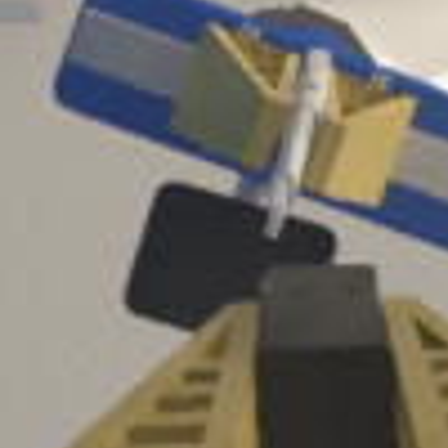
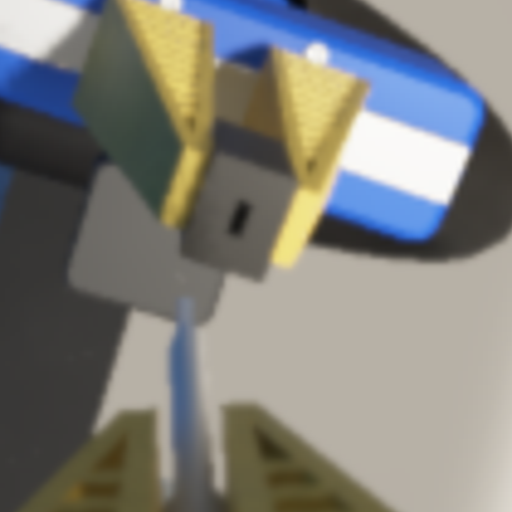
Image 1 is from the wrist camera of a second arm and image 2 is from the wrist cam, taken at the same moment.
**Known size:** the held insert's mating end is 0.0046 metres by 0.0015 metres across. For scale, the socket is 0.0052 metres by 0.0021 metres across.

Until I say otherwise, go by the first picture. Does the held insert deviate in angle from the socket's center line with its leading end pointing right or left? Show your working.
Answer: Leading end at (274, 221)
50 mm back along its center line: (306, 105)
If it were straight, that would be at (281, 155)
The difference has a component of 24.5 px right
At about 5.71 px/mm, that's 24.5 / 5.71 = 4.3 mm
Its back end leans asin(4.3 / 50) = 5° that way, so its leading end points left
Answer: Left

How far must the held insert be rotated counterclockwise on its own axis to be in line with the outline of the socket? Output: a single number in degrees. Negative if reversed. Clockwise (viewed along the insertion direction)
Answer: -14

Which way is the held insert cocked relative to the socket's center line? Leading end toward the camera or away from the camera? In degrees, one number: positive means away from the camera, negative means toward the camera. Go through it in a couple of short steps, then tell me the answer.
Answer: Leading end at (274, 221)
50 mm back along its center line: (306, 105)
If it were straight, that would be at (281, 155)
The difference has a component of 51.9 px toward the camera
At about 5.64 px/mm, that's 51.9 / 5.64 = 9.2 mm
Its back end leans asin(9.2 / 50) = 11° that way, so its leading end points away from the camera
Answer: 11

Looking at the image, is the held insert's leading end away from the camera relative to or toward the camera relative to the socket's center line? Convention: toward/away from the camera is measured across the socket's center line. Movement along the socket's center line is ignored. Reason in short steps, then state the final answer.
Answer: Leading end at (274, 221), socket at (322, 333)
Gap along the axis ≈ 28.6 mm
Pushed straight in, it lands at (267, 280)
Its miss has a component of 52.0 px toward the camera
Scale that way ≈ 8.53 px/mm
Offset = 52.0 / 8.53 = 6.1 mm
Answer: Toward
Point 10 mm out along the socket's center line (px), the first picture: (321, 307)
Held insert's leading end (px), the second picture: (183, 312)
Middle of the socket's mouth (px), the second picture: (239, 219)
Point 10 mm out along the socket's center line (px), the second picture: (242, 238)
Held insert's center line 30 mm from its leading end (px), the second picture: (192, 462)
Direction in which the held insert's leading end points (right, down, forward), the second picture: [-0.03, -0.41, 0.91]
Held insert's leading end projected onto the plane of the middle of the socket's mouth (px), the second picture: (184, 247)
